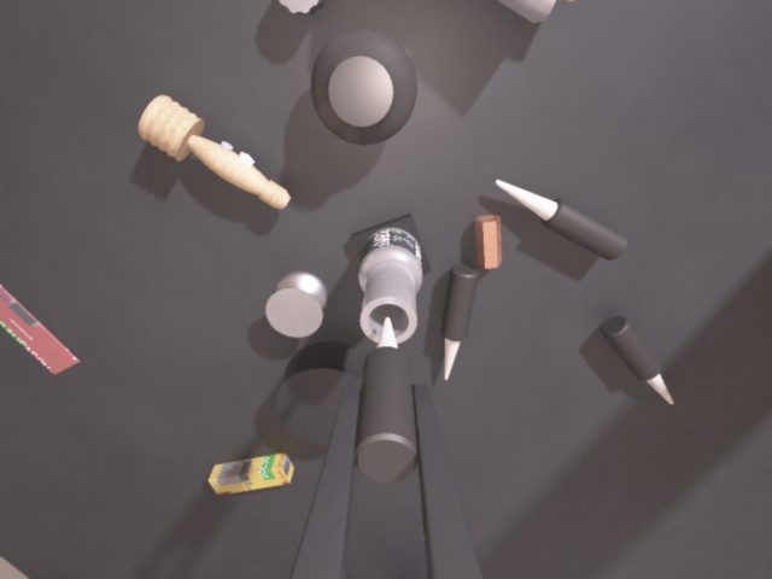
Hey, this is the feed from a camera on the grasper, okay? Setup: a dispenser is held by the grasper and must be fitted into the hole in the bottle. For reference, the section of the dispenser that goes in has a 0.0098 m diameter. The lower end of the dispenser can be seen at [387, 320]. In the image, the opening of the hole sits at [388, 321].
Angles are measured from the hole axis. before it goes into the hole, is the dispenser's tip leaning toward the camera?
no
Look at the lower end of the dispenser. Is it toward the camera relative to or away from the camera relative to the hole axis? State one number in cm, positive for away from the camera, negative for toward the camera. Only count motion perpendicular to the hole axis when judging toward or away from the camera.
-0.3
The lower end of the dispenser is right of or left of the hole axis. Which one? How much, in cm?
0.0 cm
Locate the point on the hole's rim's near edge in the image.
[389, 303]
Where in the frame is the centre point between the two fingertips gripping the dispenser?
[386, 391]
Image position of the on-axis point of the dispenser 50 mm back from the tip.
[386, 396]
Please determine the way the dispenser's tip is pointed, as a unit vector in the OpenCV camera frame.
[0.01, -0.39, 0.92]
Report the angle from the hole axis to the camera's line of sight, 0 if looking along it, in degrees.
32°
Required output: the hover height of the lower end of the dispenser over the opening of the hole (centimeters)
0.3 cm
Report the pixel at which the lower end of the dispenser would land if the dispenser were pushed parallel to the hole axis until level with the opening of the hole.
[387, 315]
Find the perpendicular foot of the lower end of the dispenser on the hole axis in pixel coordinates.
[388, 325]
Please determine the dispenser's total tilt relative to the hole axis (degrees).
5°
